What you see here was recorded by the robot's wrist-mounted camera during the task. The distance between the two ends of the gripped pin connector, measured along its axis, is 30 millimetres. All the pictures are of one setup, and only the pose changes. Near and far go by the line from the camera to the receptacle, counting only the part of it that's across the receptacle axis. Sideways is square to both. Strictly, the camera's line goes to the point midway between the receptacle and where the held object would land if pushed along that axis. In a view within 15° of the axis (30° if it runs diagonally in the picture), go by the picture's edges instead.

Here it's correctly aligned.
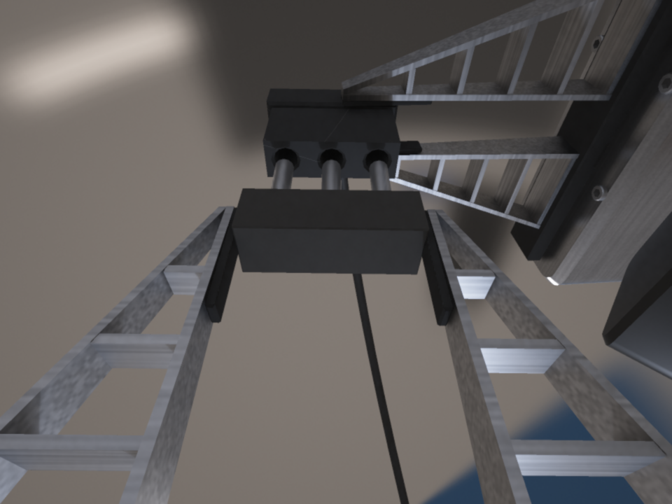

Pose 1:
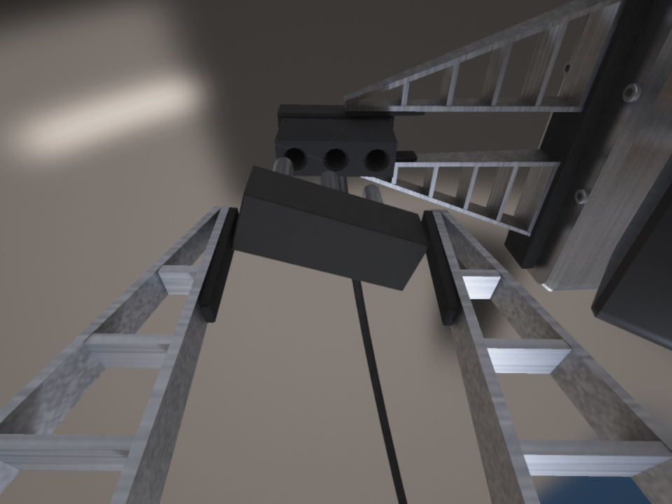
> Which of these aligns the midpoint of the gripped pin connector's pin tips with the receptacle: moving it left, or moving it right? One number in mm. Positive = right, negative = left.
1.9
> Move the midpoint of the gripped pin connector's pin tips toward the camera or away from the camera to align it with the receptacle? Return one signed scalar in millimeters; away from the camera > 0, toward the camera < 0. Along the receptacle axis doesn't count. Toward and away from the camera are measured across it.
0.6
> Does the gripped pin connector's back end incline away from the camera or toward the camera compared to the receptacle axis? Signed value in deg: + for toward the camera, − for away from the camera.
1
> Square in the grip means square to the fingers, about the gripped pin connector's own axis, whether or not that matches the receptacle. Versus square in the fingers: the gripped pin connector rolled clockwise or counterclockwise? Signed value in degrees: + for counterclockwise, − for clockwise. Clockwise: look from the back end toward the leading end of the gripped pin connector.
-18
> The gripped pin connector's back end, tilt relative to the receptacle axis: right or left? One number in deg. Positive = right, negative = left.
2

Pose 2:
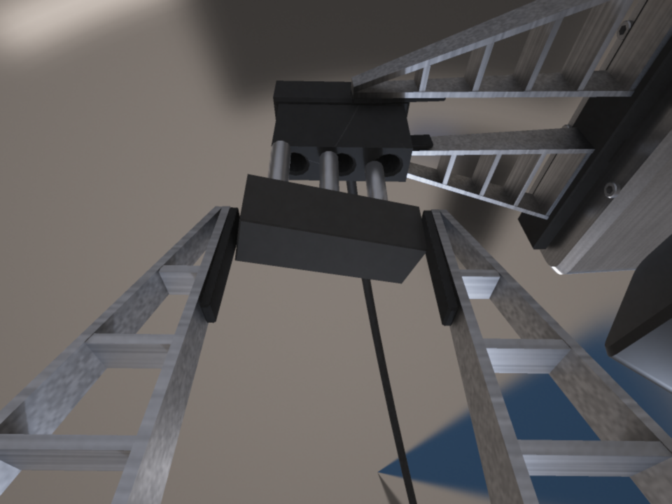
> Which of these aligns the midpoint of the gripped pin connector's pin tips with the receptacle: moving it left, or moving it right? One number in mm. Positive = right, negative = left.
3.2
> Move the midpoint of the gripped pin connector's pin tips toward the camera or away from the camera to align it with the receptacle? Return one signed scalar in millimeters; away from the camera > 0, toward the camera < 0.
2.3
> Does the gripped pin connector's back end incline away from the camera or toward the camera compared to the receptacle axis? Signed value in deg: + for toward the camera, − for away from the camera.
-1
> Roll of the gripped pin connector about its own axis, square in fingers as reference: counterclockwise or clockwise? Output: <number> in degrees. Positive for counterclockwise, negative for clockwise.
-15
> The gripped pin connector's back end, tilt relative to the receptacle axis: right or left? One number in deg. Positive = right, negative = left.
1

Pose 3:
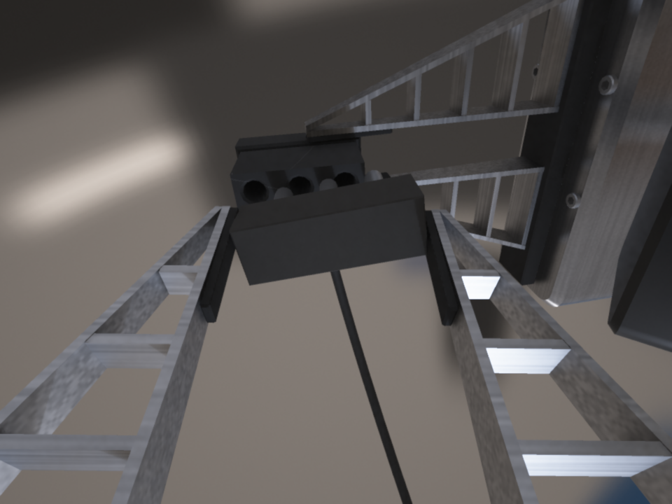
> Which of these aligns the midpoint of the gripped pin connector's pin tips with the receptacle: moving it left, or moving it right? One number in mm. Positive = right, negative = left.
-7.5
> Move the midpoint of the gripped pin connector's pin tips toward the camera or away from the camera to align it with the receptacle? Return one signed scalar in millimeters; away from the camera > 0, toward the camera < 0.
0.2
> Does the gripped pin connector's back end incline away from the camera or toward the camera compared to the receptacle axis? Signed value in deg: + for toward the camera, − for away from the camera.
2
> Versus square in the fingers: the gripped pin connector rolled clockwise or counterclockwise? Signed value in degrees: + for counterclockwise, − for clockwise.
12
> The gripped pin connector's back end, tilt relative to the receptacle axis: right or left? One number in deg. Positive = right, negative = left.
-2

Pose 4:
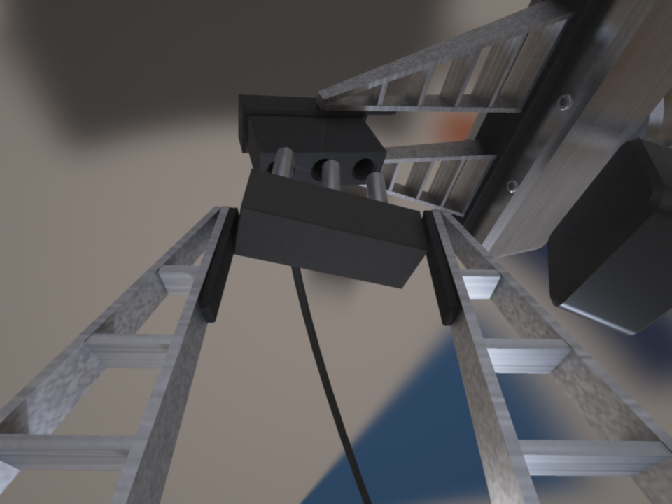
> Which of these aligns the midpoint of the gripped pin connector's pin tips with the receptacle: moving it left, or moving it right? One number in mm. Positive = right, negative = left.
-1.9
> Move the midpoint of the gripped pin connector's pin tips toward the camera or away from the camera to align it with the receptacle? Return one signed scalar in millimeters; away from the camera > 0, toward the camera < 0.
3.0
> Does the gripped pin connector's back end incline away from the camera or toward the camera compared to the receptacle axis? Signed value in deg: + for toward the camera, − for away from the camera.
9
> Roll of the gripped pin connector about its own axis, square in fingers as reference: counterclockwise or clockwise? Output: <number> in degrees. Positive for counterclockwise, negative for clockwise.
-16
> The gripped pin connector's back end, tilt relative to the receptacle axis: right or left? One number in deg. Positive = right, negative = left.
-15

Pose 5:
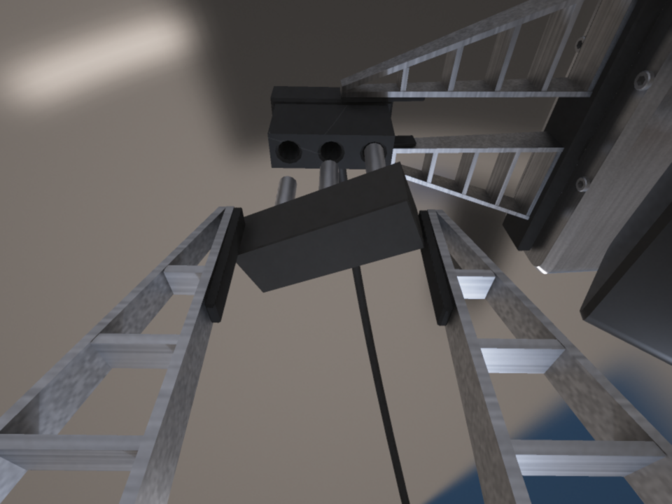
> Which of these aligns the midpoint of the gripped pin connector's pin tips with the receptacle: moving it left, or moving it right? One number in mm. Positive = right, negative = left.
0.4
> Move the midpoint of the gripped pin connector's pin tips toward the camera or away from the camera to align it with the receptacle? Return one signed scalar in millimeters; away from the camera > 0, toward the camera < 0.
2.4
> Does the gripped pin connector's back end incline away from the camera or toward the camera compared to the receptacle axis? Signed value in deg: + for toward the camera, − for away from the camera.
0
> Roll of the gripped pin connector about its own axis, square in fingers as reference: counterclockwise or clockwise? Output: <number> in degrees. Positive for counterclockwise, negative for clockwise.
25
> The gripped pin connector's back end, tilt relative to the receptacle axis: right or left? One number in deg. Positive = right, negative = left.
-1

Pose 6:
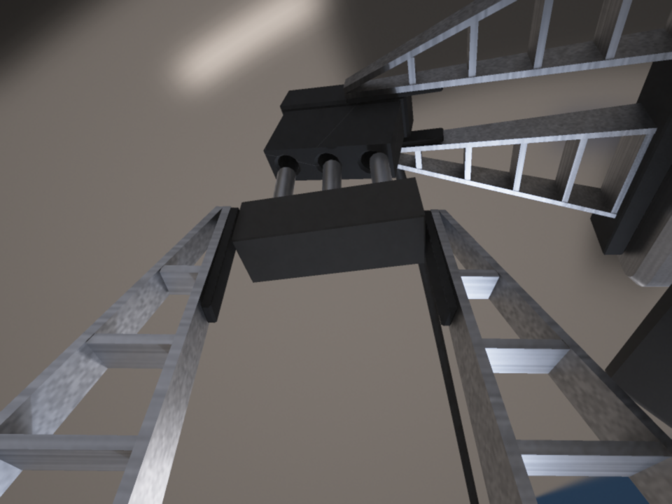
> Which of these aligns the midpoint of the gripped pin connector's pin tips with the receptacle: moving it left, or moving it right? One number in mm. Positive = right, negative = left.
-1.3
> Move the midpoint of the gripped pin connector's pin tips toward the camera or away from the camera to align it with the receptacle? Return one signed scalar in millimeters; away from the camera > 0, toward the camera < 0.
2.7
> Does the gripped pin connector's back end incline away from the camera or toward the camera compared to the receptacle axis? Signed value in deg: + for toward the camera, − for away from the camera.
11
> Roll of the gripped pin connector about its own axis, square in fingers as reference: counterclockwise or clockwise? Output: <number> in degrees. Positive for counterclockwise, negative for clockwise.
11
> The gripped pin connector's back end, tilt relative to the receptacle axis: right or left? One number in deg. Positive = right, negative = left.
11

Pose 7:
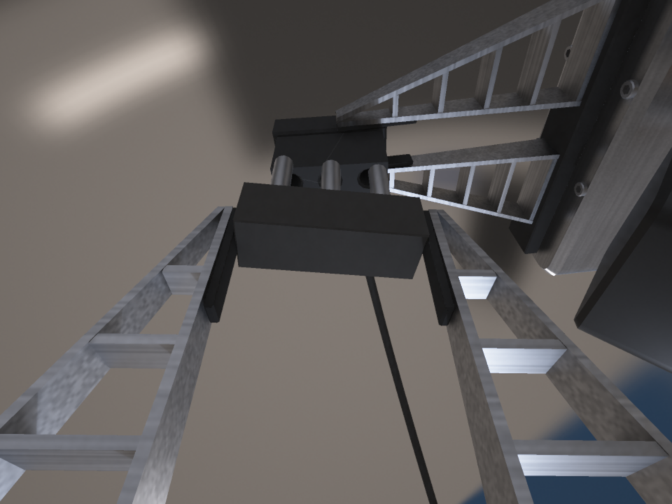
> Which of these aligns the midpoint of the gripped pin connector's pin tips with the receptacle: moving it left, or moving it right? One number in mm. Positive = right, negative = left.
-0.2
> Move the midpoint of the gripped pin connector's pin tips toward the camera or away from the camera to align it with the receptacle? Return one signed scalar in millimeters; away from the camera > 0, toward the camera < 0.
12.6
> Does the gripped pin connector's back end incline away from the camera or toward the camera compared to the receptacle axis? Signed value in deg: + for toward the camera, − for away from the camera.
0
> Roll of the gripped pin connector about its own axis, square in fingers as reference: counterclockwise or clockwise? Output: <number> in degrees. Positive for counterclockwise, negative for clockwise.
-5
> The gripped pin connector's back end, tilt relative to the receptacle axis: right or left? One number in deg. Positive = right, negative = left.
0
